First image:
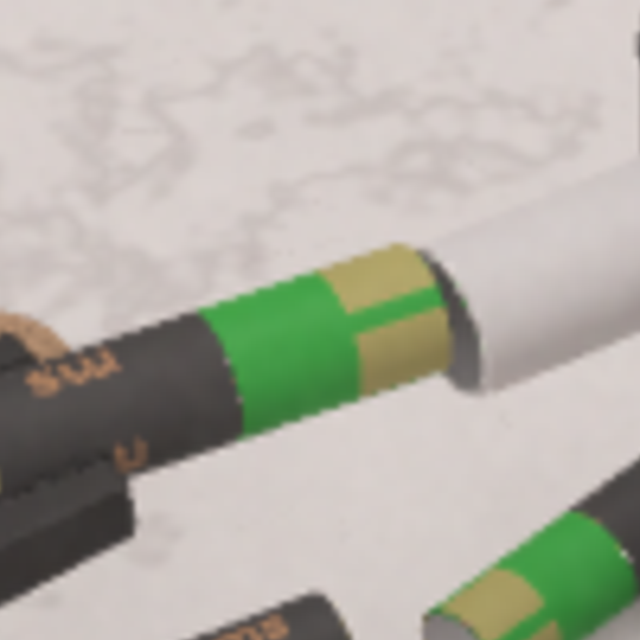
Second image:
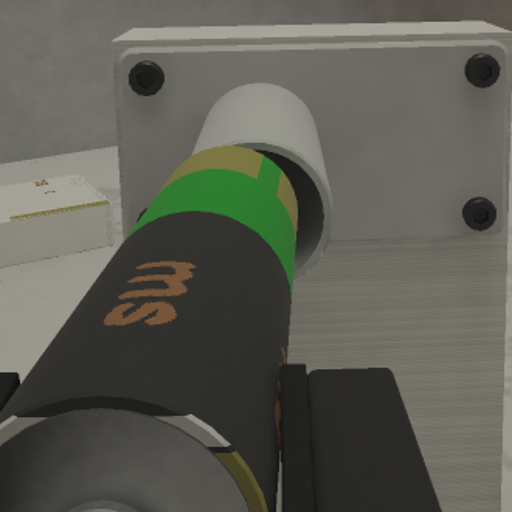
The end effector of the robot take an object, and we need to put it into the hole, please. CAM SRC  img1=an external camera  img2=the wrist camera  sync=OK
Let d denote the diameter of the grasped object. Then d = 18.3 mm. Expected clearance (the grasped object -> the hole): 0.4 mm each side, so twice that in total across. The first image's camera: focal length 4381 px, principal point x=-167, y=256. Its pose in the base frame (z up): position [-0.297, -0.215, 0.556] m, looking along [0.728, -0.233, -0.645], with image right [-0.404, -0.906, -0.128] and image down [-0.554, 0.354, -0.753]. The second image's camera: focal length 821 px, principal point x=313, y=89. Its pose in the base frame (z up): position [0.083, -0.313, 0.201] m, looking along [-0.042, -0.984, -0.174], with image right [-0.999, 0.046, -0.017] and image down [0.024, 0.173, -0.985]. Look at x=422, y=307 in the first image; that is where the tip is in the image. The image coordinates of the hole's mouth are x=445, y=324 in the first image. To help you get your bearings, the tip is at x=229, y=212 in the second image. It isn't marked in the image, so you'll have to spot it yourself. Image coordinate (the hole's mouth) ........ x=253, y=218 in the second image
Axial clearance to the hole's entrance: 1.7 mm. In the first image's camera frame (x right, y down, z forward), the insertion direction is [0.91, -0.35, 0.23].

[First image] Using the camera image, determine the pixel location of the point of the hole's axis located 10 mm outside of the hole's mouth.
x=379, y=351

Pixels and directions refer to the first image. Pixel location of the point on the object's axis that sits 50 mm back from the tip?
x=76, y=423

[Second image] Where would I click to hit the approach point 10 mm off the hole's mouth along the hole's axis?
x=251, y=244

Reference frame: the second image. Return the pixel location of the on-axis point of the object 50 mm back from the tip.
x=158, y=408

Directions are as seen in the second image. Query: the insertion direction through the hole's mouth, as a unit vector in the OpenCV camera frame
[-0.05, -0.17, 0.98]

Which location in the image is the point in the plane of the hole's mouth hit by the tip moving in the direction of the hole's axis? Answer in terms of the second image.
x=230, y=208

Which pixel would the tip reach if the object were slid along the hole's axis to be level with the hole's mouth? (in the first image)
x=433, y=302

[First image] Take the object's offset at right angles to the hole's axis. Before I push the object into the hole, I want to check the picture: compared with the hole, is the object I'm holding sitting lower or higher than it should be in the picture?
higher

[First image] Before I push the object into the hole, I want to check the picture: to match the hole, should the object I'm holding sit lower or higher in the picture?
lower

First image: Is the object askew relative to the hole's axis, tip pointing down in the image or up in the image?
down

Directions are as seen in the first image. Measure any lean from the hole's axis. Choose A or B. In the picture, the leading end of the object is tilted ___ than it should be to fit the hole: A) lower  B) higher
A

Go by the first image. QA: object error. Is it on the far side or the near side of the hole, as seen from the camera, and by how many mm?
Far side, 1 mm

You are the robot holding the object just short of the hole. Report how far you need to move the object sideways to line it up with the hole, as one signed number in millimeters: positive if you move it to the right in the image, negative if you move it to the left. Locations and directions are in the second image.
+3 mm

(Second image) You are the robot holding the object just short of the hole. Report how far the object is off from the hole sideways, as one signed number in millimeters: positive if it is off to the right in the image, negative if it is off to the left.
-3 mm
